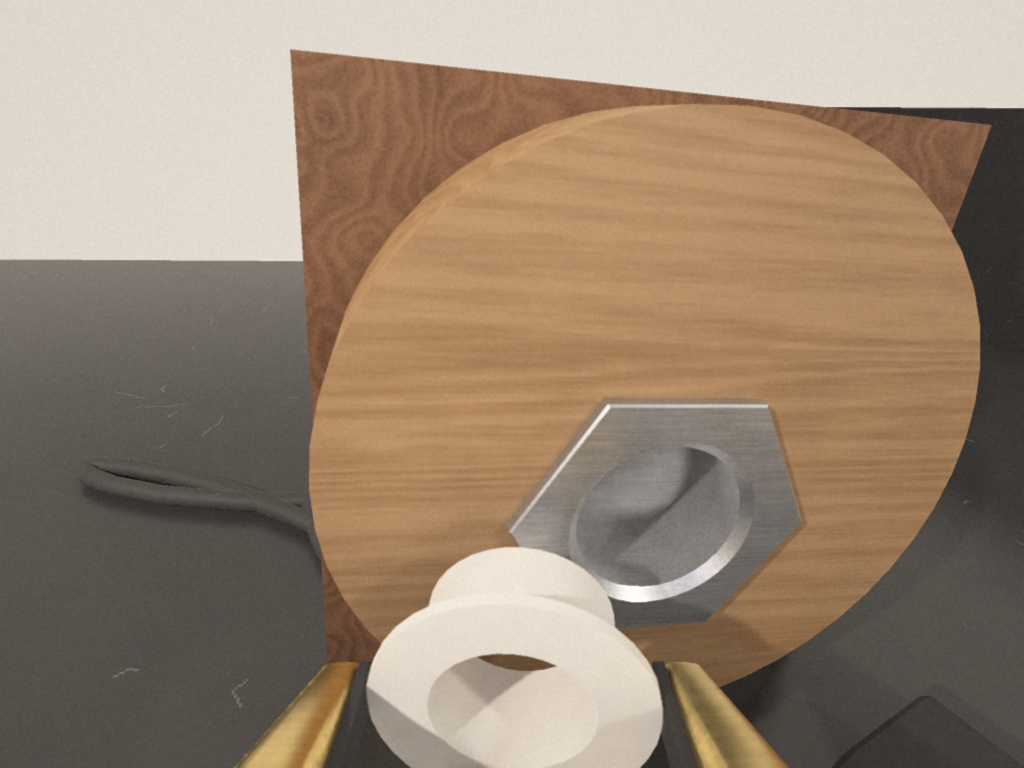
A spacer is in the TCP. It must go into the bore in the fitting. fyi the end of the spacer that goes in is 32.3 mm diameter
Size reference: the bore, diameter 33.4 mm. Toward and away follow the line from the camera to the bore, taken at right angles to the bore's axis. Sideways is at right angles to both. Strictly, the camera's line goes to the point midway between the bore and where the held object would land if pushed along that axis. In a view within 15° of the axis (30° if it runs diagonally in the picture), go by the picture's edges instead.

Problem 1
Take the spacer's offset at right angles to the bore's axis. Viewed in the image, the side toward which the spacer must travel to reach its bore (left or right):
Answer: Right

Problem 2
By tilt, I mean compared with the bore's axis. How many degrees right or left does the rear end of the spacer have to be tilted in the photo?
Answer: 14° right.

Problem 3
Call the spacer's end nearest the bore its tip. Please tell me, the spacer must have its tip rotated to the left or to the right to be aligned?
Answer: To the left.
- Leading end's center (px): (520, 620)
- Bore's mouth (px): (663, 527)
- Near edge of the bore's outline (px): (641, 460)
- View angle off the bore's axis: 45 deg
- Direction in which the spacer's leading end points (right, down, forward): [0.09, -0.42, 0.90]
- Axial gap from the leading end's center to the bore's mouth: 10.0 mm
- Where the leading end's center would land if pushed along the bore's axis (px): (511, 579)
